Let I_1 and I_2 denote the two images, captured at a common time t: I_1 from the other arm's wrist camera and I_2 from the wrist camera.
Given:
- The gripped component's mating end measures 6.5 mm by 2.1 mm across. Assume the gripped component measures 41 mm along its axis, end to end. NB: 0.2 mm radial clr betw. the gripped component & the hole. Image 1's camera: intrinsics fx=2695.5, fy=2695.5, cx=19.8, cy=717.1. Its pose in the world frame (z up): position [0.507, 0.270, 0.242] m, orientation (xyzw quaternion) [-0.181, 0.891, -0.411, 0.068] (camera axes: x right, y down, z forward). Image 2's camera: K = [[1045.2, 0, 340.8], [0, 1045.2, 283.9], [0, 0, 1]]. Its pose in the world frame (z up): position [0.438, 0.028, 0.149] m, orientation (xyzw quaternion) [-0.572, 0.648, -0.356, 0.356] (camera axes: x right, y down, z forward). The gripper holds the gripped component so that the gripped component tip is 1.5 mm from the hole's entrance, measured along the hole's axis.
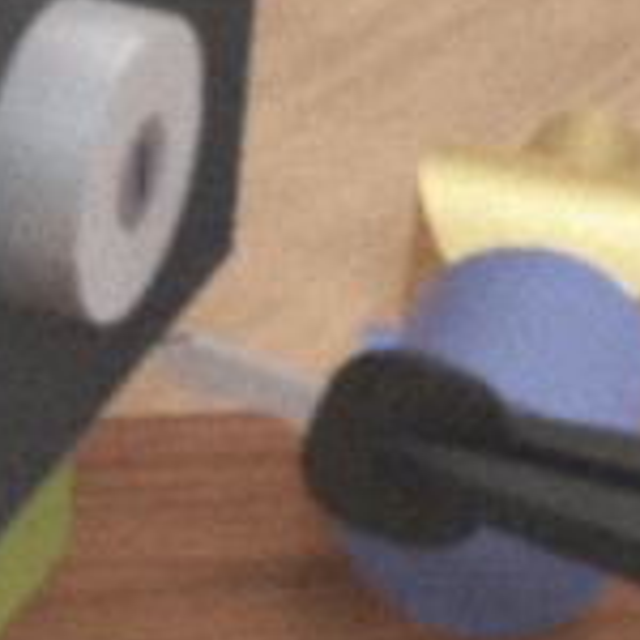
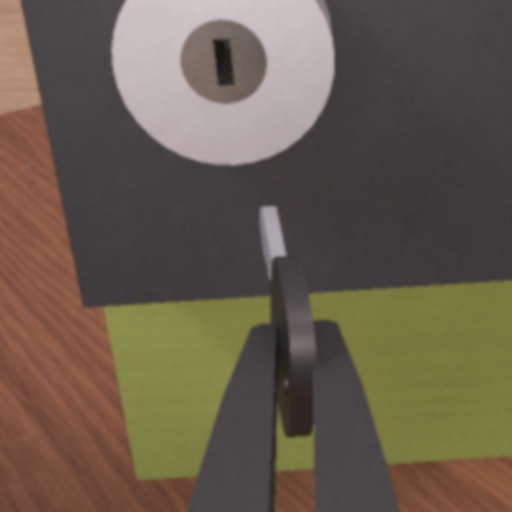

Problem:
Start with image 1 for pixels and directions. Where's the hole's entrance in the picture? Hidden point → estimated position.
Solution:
x=141, y=172
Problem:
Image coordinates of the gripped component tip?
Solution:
x=156, y=349
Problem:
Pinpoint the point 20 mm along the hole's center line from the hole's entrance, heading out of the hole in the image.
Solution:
x=322, y=219
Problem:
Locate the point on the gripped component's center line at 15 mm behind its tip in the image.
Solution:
x=283, y=400
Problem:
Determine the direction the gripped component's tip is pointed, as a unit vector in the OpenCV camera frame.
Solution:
[-0.92, -0.38, 0.08]
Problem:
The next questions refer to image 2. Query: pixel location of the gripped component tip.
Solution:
x=266, y=212
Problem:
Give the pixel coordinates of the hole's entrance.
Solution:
x=223, y=62
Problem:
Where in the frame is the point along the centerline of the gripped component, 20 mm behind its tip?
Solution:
x=282, y=298
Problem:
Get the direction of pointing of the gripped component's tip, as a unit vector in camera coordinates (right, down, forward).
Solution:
[-0.17, -0.66, 0.74]
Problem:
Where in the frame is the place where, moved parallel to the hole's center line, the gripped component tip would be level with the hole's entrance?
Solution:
x=266, y=207
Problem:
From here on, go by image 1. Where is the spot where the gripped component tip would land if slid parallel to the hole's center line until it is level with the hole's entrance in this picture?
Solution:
x=144, y=345
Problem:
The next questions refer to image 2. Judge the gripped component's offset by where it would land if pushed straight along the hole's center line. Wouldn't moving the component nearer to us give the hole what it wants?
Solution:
Yes
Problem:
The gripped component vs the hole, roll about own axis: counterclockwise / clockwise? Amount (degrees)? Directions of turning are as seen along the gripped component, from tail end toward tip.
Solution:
6° clockwise
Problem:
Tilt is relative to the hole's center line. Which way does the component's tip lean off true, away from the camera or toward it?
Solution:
Toward
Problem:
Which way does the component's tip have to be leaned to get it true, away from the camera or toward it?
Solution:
Away
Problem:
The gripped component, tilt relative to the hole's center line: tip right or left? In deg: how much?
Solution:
9° left
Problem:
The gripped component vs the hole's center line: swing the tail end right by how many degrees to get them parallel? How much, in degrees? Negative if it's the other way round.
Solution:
-9
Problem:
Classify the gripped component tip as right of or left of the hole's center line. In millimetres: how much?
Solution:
9 mm right
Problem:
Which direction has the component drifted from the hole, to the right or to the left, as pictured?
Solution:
It has drifted to the right.
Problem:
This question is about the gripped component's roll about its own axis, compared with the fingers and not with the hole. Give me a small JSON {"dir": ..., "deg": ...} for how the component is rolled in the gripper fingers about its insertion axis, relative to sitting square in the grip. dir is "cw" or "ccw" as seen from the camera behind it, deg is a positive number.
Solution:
{"dir": "cw", "deg": 6}
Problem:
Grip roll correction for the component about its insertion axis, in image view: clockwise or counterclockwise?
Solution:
counterclockwise
